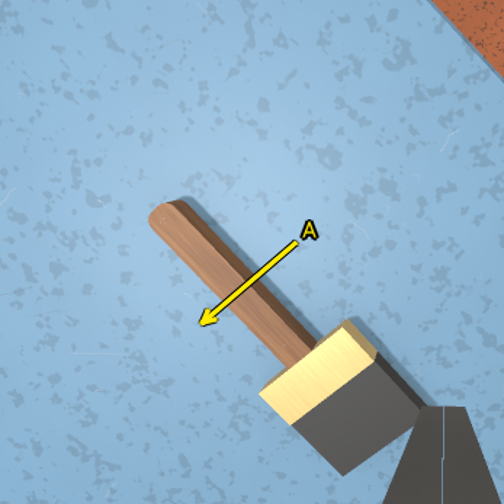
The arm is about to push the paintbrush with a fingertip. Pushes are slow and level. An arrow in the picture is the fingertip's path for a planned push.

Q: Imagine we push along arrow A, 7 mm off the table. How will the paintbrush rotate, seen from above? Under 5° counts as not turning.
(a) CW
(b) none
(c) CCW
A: c
